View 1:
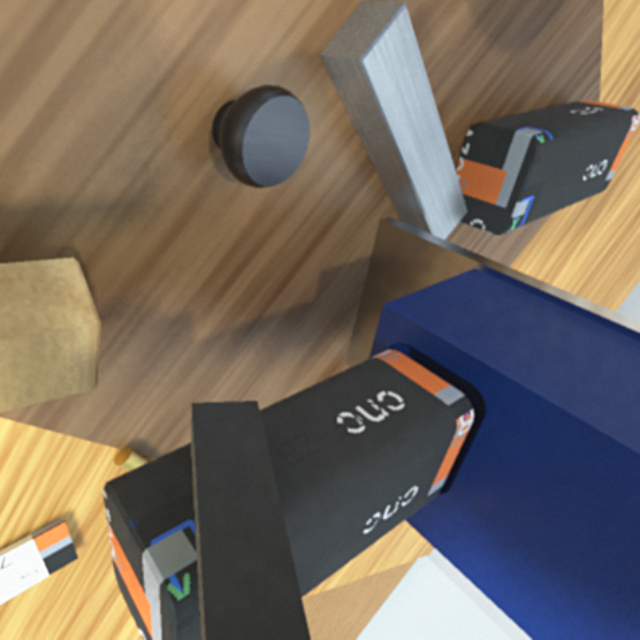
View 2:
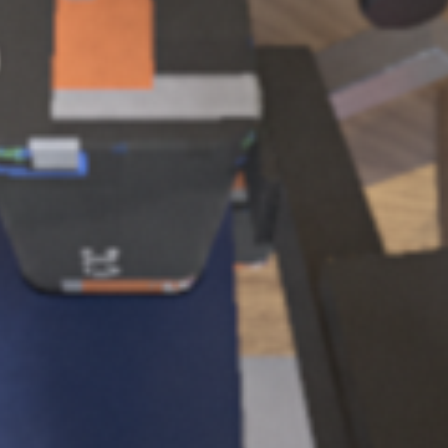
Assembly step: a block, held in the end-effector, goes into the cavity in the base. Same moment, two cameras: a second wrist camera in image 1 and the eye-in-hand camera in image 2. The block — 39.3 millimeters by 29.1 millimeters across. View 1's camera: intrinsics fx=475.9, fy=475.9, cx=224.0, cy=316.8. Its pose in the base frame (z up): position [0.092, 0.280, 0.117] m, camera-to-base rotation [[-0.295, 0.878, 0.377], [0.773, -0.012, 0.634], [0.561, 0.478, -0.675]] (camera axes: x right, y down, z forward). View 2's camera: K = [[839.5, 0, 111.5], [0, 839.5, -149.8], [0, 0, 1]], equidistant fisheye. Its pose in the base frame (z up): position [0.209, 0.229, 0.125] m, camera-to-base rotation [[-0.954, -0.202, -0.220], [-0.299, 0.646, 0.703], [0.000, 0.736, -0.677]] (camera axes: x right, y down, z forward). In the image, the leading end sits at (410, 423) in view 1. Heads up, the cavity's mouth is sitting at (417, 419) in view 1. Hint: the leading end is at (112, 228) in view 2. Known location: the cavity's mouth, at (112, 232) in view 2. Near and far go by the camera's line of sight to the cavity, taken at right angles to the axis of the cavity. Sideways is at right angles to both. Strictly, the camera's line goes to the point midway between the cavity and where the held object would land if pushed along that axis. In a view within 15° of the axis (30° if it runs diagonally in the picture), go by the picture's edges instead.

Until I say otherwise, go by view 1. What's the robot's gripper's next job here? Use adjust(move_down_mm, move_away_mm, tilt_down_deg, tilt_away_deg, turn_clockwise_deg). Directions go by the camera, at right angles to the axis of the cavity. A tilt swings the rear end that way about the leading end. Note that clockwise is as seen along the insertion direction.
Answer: adjust(-0.1, 0.0, 0, 0, 0)
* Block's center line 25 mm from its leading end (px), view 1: (349, 460)
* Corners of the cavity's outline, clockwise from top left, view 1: (392, 333), (494, 397), (442, 503), (362, 434)
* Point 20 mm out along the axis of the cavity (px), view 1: (370, 447)
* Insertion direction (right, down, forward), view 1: [0.83, -0.28, 0.49]
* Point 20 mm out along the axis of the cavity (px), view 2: (111, 205)
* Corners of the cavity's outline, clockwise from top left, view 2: (24, 169), (199, 169), (205, 295), (18, 295)
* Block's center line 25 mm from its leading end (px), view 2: (112, 193)
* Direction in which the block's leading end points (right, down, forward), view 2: [0.00, 0.68, 0.74]
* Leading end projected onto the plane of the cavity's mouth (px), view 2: (112, 232)
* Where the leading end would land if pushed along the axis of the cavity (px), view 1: (417, 419)

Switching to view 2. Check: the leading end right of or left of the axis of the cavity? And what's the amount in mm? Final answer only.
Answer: 0.0 mm
